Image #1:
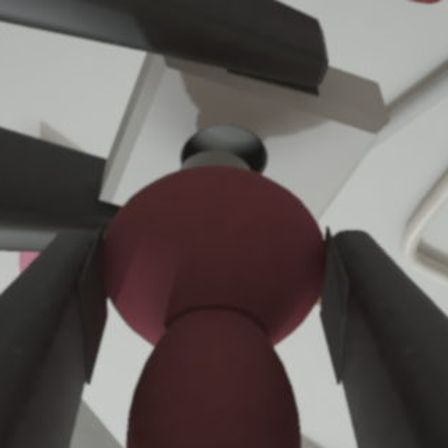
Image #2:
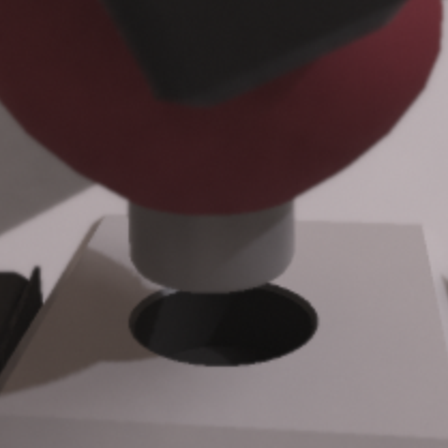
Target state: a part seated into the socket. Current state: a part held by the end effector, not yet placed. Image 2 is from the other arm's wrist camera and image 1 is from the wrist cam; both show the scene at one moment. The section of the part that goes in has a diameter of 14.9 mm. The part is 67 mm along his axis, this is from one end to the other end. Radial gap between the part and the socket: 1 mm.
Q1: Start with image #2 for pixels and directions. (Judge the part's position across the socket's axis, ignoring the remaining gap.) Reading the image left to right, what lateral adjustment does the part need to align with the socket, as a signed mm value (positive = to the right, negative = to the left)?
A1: +1 mm
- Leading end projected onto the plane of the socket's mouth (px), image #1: (214, 153)
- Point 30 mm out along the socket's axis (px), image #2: (221, 4)
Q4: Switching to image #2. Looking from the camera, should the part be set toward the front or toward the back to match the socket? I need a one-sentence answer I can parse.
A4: It should be set toward the back.
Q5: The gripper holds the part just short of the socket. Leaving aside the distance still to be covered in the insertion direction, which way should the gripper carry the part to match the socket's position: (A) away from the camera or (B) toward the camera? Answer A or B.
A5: A
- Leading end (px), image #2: (212, 258)
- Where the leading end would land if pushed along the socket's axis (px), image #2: (212, 329)
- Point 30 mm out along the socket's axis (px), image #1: (225, 275)
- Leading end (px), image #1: (214, 178)
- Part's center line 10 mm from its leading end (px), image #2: (210, 154)
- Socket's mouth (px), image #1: (224, 159)
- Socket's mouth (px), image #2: (223, 318)
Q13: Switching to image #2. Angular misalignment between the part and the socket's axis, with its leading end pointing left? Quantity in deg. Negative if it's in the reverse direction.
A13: 0
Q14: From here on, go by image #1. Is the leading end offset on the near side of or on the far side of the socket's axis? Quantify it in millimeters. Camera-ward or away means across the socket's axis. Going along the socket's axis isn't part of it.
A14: Near side, 2 mm
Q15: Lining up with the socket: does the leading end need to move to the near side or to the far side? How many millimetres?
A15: Far side, 2 mm
